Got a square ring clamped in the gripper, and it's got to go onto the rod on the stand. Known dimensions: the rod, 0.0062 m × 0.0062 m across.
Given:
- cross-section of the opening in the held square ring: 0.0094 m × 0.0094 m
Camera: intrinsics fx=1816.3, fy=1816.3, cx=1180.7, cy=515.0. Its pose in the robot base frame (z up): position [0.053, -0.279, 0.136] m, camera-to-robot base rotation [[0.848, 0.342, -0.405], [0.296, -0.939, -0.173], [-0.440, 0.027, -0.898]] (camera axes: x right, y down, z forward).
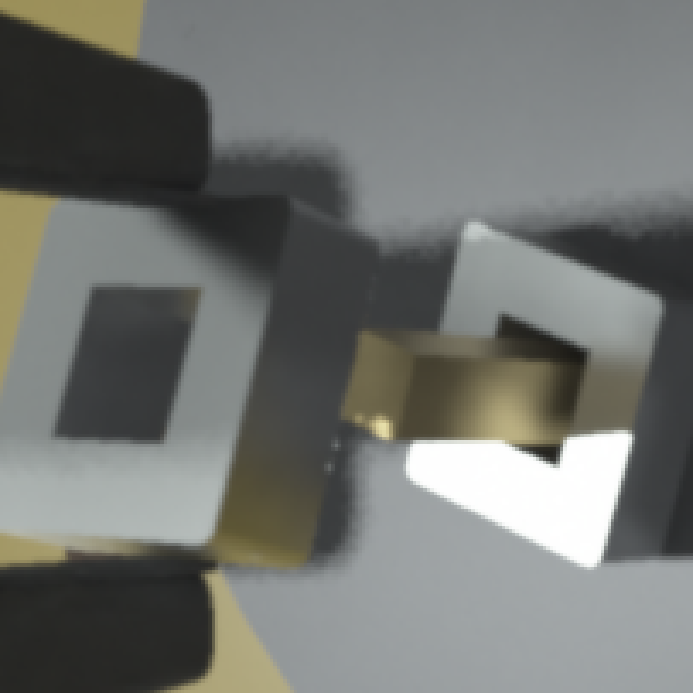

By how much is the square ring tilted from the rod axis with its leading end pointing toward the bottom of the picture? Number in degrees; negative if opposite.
15

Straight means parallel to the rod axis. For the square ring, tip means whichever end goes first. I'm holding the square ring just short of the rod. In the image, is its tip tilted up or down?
Down

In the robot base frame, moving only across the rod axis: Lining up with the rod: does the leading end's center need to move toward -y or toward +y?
+y

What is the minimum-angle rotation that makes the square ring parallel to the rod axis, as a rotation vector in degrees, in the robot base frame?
[15, 2, 0]

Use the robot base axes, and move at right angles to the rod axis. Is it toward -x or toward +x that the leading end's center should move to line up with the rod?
-x

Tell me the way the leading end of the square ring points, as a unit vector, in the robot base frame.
[0.03, -0.26, -0.96]

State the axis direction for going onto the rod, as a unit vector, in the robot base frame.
[0.00, 0.00, -1.00]

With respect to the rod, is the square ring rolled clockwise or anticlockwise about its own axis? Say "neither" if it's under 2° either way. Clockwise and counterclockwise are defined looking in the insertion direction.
anticlockwise

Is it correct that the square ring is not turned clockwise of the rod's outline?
Yes

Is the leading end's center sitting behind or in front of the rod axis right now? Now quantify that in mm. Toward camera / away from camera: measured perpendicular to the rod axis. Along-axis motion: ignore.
in front, 1 mm

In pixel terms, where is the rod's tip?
(374, 384)

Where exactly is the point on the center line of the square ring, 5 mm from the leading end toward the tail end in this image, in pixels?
(154, 372)

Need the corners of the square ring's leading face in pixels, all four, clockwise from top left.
(151, 240), (388, 238), (310, 571), (70, 549)

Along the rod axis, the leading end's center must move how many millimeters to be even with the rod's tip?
12 mm

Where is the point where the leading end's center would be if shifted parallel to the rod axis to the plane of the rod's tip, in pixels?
(386, 402)

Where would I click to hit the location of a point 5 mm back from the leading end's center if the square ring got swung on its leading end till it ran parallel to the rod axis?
(148, 394)
